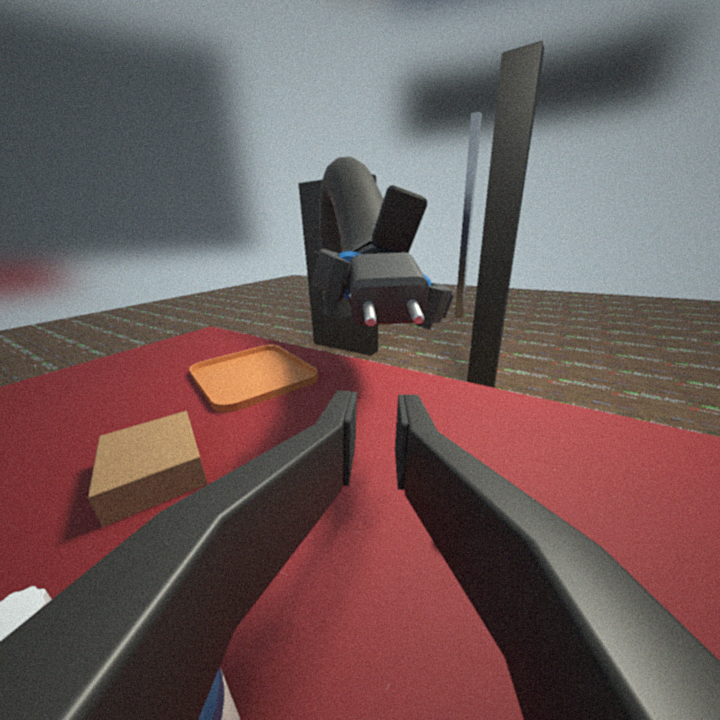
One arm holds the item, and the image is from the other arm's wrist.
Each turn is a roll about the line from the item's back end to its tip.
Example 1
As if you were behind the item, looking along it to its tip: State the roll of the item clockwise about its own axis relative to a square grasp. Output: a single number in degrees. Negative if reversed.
16.4

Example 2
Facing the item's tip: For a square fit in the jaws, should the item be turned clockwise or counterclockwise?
clockwise

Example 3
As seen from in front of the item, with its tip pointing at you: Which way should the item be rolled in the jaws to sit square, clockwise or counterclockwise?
clockwise

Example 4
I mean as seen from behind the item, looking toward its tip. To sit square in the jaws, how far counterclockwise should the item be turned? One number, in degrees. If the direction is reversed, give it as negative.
16.4
